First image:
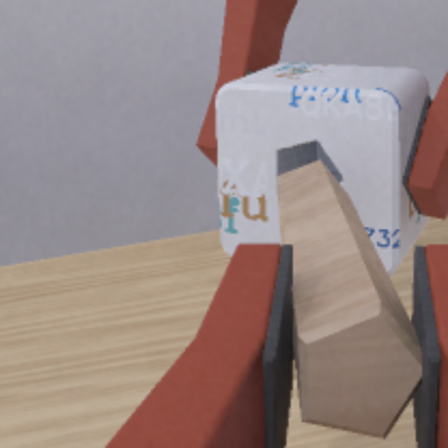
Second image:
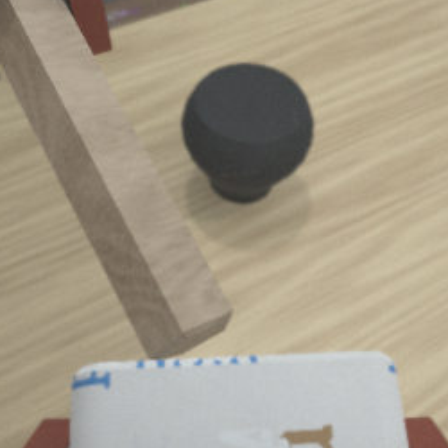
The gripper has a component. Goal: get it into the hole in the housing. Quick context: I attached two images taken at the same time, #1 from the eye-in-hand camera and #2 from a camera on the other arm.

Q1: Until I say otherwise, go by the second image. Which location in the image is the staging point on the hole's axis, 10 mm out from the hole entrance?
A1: (221, 332)
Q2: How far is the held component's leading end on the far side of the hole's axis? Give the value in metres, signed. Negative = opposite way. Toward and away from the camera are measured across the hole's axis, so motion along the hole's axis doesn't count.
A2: 0.0015
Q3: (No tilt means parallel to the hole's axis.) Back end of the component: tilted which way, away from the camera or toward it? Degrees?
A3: Toward the camera, 7°
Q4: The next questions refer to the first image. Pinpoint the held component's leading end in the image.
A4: (309, 195)
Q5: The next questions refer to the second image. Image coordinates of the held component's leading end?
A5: (196, 340)
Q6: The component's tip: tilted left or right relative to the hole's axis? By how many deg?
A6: 25° right
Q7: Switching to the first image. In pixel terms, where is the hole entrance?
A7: (306, 175)
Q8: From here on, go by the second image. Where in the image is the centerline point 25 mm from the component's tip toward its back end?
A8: (136, 226)
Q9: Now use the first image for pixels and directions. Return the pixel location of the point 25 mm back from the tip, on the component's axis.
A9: (317, 224)
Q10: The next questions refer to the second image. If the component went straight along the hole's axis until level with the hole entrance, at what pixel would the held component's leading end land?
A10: (198, 391)
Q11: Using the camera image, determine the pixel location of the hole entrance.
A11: (224, 387)
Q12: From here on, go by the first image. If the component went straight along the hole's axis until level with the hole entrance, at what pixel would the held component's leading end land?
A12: (323, 184)
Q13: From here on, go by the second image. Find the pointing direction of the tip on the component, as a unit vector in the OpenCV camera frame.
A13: [0.48, 0.85, -0.23]
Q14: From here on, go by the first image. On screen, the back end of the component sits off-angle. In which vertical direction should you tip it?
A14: Down
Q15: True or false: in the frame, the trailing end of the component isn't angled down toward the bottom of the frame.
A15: True
